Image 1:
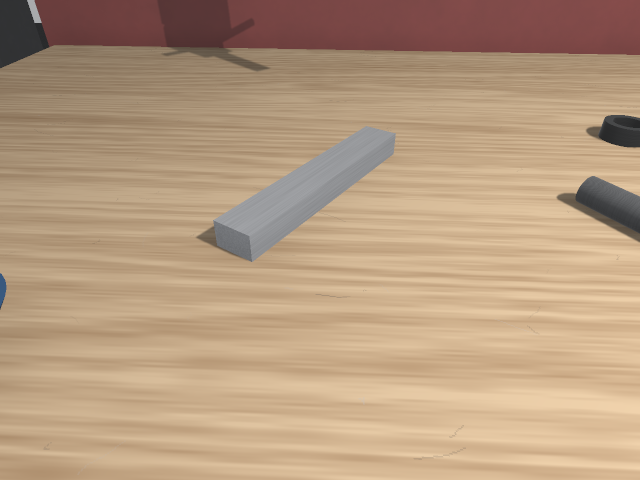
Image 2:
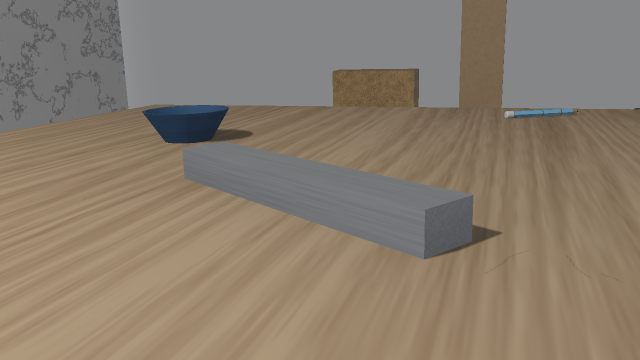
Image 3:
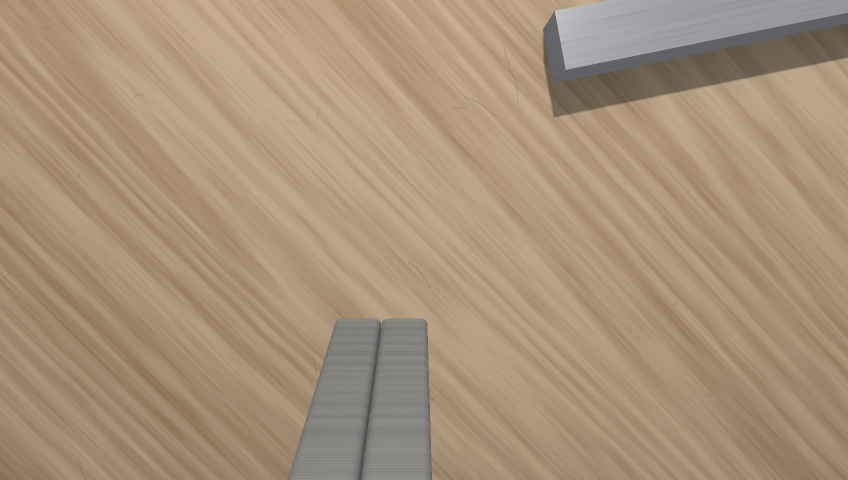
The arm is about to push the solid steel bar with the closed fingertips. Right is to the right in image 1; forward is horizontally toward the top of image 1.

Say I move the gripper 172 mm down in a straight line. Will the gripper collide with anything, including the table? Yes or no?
Yes
